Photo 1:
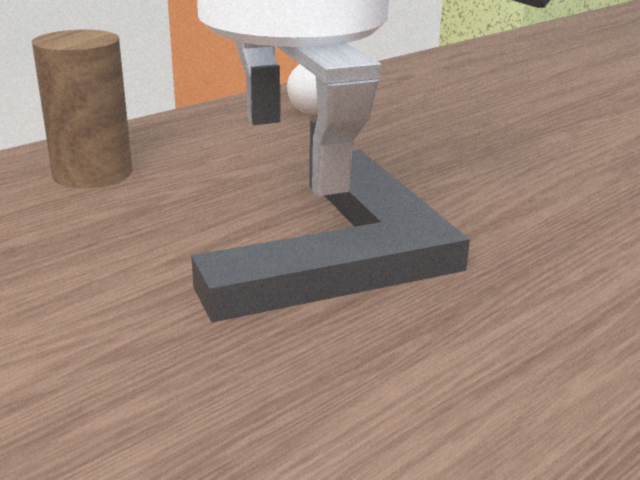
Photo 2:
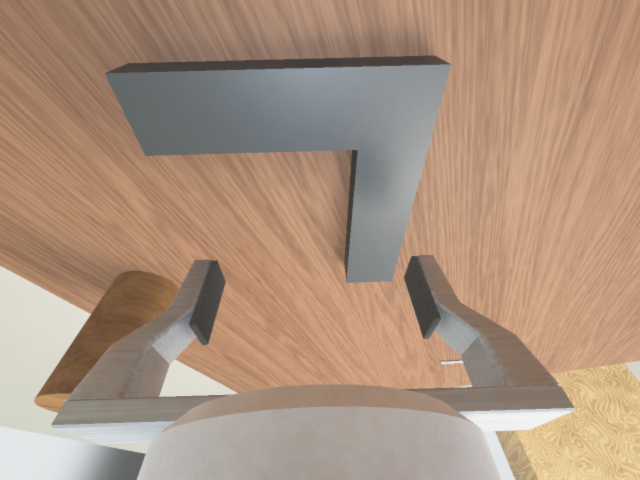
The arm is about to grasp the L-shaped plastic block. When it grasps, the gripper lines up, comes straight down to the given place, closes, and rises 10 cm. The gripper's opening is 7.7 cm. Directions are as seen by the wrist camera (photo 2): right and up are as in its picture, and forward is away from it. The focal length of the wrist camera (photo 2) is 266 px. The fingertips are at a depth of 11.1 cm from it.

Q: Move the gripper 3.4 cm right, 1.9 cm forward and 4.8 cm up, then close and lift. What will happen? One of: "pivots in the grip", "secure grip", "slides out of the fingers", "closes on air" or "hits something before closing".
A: secure grip
